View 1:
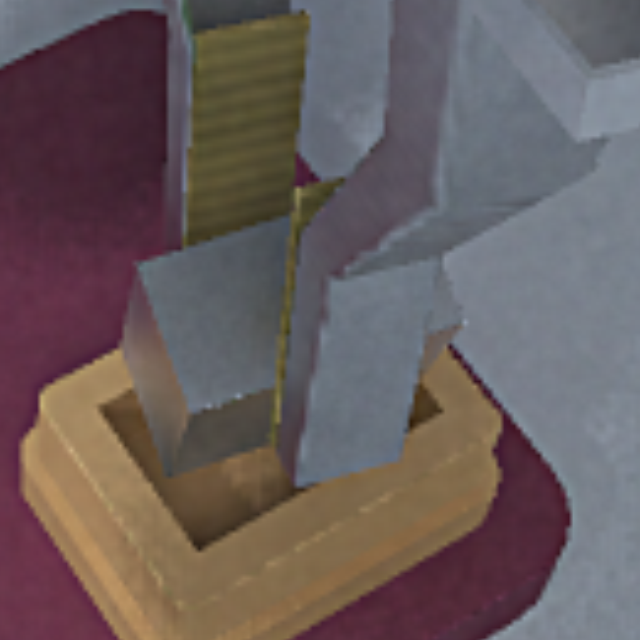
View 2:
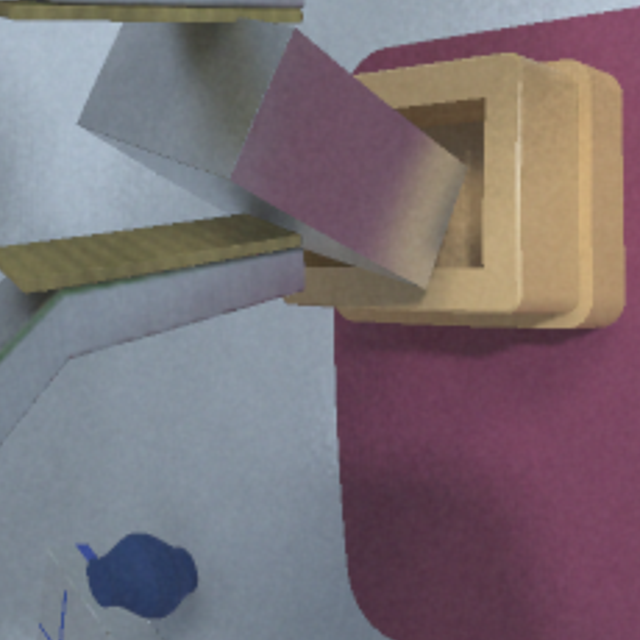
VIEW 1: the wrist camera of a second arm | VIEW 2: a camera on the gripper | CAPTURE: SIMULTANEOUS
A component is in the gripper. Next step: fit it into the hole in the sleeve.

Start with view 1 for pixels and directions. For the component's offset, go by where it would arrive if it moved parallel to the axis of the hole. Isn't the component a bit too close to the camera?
No
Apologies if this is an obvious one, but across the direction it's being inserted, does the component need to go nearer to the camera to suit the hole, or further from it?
nearer
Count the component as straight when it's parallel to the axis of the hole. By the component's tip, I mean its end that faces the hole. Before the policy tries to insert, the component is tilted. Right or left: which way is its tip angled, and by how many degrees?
Left, 4 degrees
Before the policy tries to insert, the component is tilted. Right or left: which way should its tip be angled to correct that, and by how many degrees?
Right, 4 degrees
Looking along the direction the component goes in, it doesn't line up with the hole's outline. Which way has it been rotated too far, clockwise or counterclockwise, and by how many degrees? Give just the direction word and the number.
clockwise 12
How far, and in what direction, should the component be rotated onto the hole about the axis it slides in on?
12 degrees counterclockwise
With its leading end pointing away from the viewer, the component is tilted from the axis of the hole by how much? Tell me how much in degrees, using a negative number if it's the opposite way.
16
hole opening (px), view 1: [270, 409]
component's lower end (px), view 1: [262, 373]
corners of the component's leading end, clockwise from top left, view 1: [120, 347], [355, 270], [405, 398], [167, 479]
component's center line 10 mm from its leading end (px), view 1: [272, 353]
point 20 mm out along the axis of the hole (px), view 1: [287, 322]
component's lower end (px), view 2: [361, 203]
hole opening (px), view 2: [385, 187]
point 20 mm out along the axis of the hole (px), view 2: [274, 166]
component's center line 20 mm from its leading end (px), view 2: [266, 142]
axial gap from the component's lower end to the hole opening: 4.4 mm
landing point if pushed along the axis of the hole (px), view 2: [384, 207]
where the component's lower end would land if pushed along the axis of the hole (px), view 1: [259, 391]
